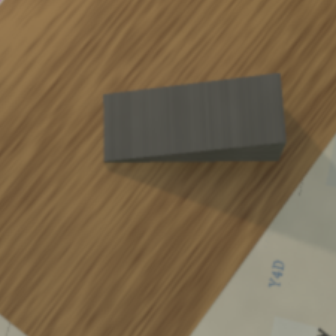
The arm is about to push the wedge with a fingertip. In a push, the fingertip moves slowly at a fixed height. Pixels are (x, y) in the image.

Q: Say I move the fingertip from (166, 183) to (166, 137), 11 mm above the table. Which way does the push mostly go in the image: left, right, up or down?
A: up

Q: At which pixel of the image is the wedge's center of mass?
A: (215, 121)

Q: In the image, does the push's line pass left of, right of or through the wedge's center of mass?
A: Left of it

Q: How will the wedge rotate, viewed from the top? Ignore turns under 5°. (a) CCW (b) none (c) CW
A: c
